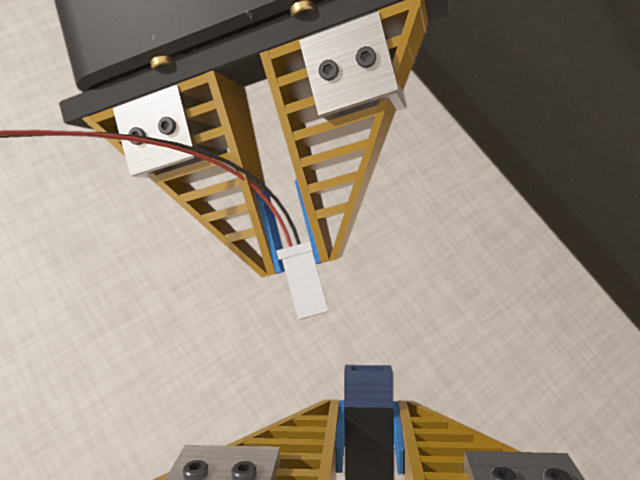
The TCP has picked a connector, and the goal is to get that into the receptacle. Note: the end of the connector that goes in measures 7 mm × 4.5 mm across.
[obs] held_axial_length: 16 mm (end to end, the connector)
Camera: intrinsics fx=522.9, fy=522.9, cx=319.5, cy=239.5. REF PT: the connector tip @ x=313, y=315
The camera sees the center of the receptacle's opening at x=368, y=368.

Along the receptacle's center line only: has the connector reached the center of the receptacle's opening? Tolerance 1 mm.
no
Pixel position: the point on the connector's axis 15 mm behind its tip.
x=296, y=252
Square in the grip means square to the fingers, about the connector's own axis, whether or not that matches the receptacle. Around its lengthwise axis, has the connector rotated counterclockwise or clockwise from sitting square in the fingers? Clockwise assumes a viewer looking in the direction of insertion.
counterclockwise
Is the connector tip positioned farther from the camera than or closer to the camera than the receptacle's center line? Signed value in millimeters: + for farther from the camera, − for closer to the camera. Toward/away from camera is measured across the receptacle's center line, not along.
1
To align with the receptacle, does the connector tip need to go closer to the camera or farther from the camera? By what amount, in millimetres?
closer, 1 mm
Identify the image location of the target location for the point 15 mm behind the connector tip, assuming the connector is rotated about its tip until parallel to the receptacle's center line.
x=313, y=250
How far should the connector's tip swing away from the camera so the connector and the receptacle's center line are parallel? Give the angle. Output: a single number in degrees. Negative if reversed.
1
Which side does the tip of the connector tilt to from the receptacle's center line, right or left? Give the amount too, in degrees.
right, 15°
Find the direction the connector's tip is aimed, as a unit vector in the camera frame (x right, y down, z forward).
[0.26, 0.96, -0.07]
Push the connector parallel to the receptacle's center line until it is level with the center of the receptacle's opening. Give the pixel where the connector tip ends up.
x=314, y=367
